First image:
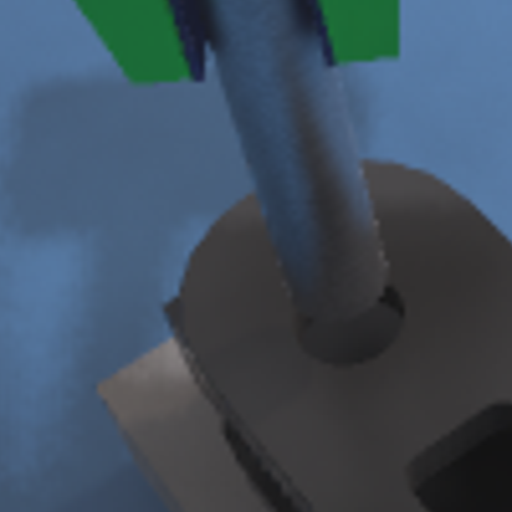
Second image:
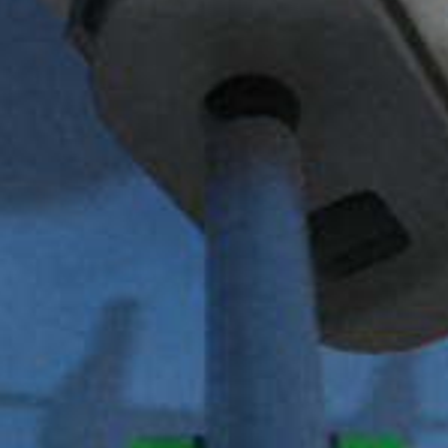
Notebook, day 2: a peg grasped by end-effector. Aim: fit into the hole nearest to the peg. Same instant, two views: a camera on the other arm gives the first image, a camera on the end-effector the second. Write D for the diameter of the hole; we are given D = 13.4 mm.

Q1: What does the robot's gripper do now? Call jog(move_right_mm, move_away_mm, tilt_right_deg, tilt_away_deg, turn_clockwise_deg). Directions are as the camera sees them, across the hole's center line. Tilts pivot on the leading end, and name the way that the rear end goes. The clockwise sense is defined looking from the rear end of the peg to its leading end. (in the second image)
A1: jog(0.0, 0.0, 0, 0, 0)
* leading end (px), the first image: (336, 279)
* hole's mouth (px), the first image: (348, 317)
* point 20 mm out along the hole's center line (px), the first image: (317, 212)
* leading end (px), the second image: (252, 152)
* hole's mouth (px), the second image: (249, 114)
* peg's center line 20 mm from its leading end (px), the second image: (258, 273)
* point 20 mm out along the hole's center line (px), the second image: (255, 222)
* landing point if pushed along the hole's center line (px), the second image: (249, 114)
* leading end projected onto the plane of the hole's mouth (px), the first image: (348, 317)

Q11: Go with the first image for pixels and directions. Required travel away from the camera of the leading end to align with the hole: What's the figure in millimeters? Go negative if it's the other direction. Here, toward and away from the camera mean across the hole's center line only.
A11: 0
